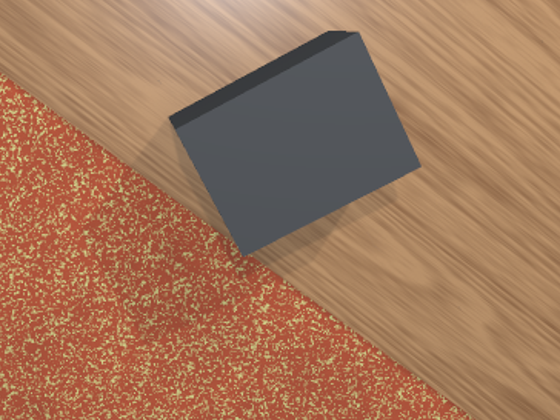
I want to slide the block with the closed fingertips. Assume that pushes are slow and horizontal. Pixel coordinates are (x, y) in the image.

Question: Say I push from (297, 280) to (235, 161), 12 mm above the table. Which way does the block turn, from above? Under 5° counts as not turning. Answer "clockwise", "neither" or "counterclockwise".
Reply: clockwise
